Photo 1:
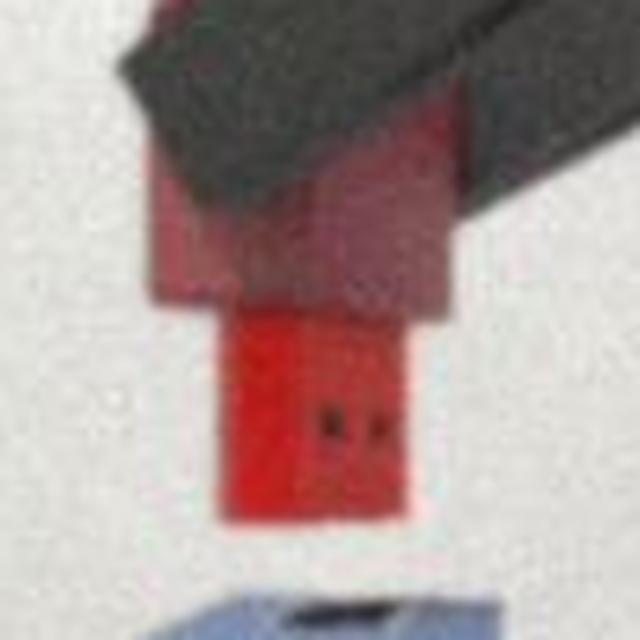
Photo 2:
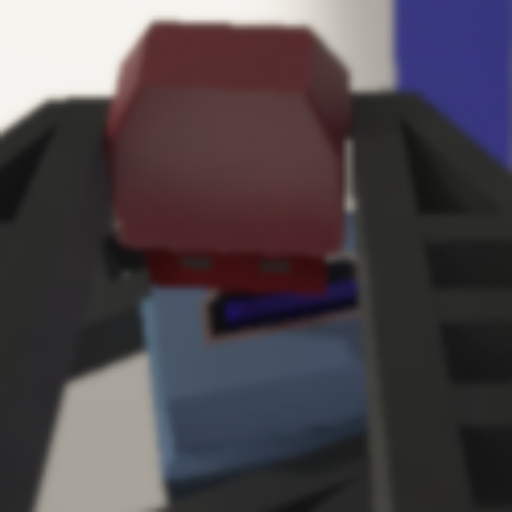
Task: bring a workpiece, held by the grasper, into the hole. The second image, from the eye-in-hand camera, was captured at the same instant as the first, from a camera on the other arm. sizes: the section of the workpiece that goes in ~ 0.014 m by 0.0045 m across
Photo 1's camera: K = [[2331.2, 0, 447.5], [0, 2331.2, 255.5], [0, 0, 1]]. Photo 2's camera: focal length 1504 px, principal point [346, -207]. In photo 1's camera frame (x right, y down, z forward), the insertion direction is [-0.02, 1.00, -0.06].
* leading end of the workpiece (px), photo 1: [308, 524]
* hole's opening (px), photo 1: [340, 615]
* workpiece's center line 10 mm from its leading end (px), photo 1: [308, 295]
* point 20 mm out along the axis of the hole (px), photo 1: [349, 174]
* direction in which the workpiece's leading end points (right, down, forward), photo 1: [0.01, 1.00, -0.10]
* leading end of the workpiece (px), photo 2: [240, 267]
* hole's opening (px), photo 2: [293, 294]
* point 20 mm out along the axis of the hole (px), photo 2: [283, 161]
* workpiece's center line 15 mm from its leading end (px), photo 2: [233, 159]
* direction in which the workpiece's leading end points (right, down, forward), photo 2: [-0.02, 0.74, 0.67]
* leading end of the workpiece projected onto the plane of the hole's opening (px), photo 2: [243, 293]
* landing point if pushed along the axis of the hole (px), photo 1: [306, 623]
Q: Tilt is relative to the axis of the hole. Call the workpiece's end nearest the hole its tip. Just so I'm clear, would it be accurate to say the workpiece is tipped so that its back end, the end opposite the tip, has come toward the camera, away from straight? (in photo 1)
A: No
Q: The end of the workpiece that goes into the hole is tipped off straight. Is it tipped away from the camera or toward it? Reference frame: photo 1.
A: toward
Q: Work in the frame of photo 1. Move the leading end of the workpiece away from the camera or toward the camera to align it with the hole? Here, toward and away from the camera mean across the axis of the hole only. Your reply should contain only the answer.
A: away
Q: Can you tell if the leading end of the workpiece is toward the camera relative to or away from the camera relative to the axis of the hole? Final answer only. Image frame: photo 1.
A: toward
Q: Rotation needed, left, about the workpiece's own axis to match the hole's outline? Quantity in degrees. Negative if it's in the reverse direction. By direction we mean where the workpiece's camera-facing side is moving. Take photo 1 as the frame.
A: -13.5
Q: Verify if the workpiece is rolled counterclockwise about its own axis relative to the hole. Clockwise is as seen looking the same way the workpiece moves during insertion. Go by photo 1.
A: no
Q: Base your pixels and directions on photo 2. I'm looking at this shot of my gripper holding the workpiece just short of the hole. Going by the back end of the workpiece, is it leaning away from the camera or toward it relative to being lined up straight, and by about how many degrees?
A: Away from the camera, 1.7°
